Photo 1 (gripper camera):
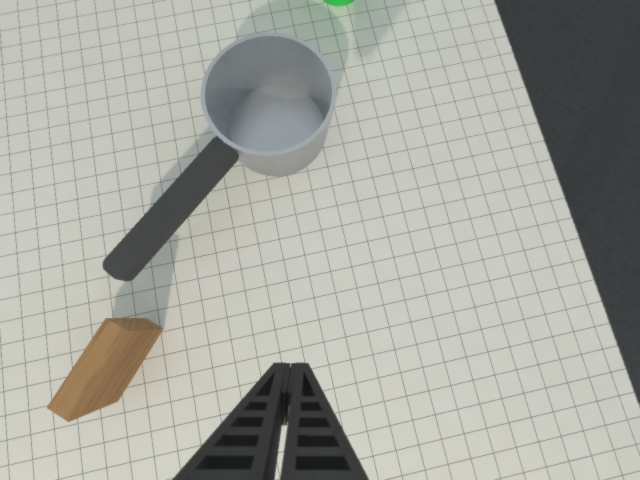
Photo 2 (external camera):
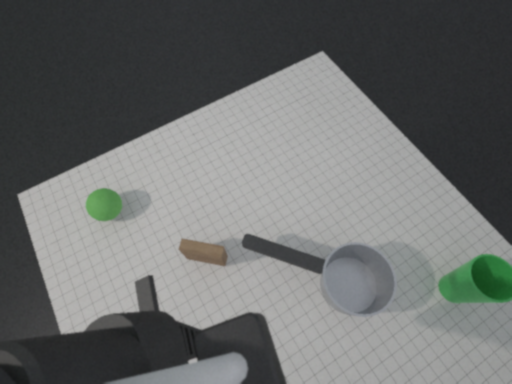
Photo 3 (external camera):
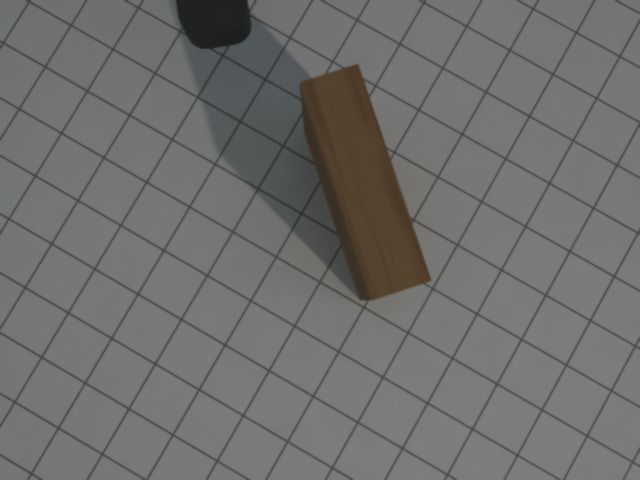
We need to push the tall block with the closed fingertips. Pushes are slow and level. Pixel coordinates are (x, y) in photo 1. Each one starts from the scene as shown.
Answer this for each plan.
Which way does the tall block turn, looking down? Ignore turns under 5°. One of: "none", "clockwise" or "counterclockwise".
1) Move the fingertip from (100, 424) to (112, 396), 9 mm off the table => none
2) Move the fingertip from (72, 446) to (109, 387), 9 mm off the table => none
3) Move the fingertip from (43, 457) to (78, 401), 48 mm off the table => none
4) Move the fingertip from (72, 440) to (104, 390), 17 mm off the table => none
